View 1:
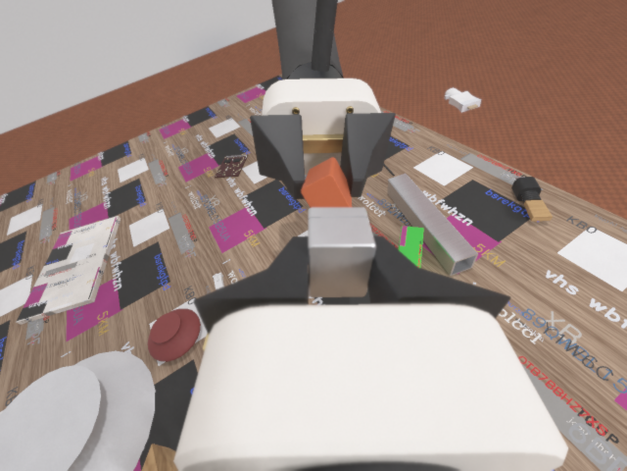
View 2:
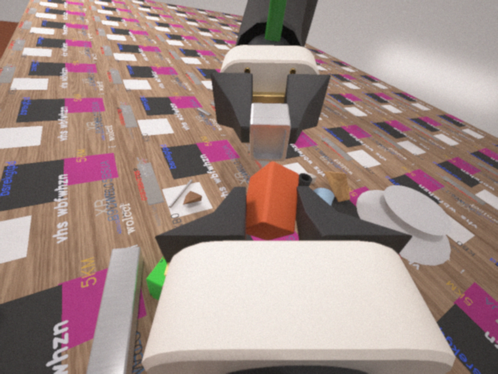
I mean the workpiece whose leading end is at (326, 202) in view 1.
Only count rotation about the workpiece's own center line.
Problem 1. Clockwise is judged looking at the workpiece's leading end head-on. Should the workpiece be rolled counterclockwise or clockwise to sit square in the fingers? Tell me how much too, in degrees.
clockwise, 29.1°

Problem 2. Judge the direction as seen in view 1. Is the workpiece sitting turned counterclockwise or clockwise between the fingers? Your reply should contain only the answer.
counterclockwise

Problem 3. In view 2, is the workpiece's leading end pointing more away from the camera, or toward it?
away

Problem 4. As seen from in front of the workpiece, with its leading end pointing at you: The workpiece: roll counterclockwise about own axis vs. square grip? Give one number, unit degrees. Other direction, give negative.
+29.1

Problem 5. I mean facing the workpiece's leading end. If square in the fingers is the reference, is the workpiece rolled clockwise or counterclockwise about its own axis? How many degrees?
counterclockwise, 29.1°
